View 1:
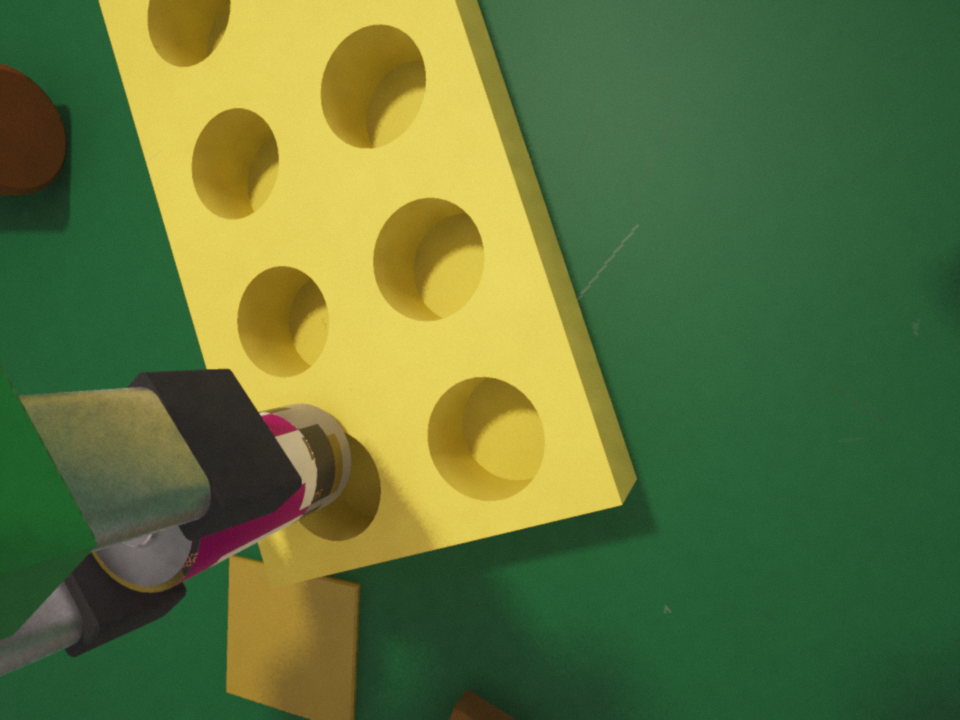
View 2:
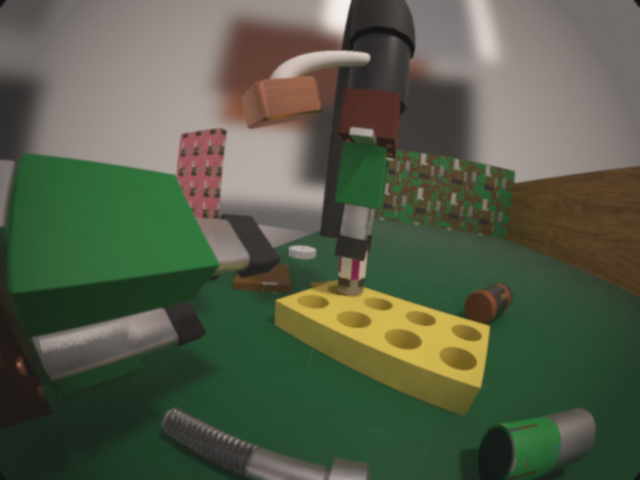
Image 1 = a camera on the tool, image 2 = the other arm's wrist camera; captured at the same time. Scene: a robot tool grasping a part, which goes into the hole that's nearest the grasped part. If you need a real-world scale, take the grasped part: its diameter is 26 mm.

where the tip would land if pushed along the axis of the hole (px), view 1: (309, 454)
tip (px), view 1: (304, 456)
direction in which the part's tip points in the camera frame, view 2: [-0.05, 0.98, 0.19]
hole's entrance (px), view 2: (340, 290)
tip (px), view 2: (350, 290)
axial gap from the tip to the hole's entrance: 2.2 mm
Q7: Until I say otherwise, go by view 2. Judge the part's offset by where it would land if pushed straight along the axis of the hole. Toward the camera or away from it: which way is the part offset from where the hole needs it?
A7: Toward
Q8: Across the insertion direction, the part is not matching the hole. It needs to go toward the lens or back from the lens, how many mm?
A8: Back from the lens, 1.5 mm.
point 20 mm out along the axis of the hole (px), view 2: (343, 271)
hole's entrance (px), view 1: (331, 485)
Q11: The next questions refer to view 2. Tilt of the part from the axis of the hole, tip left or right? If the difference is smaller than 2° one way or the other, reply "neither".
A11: right
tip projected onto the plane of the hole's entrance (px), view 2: (350, 292)
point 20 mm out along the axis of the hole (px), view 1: (277, 506)
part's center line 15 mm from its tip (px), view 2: (351, 275)
